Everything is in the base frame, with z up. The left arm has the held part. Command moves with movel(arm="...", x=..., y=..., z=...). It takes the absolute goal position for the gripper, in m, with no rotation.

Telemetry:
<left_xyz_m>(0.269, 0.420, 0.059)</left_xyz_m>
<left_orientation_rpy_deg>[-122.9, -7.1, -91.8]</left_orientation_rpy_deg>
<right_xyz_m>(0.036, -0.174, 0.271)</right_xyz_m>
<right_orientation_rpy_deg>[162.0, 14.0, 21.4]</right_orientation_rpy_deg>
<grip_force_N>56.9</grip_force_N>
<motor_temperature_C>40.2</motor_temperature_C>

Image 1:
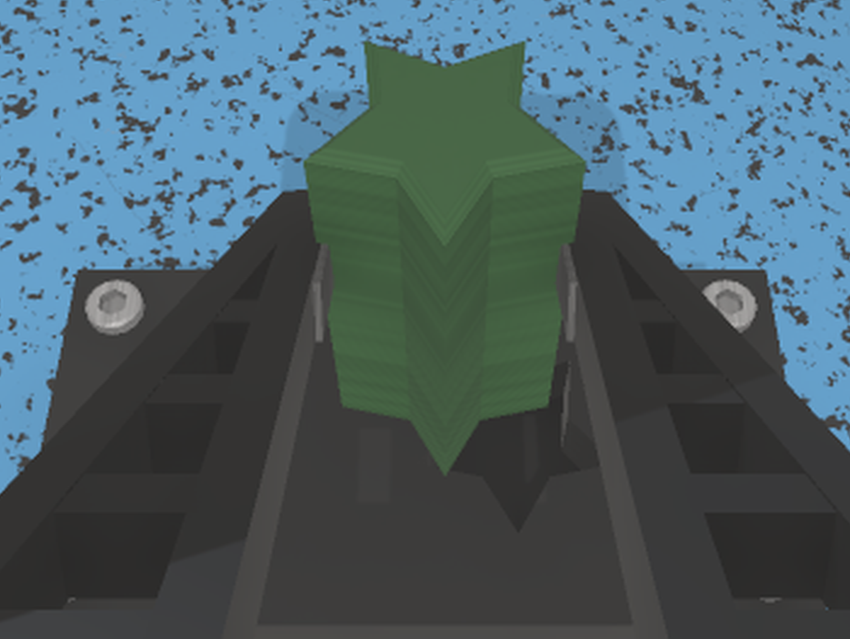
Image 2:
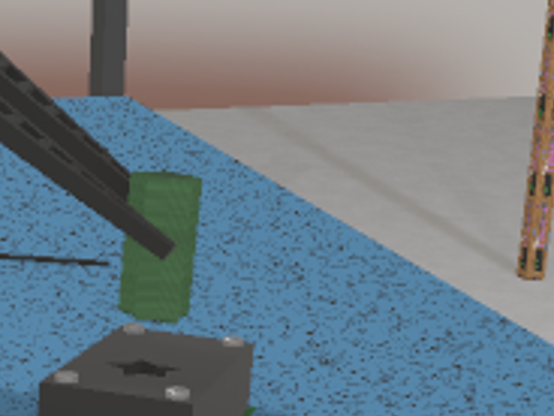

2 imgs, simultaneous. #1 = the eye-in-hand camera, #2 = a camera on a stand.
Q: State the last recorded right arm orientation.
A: [162.0, 14.0, 21.4]

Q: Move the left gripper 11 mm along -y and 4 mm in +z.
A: movel(arm="left", x=0.269, y=0.409, z=0.063)
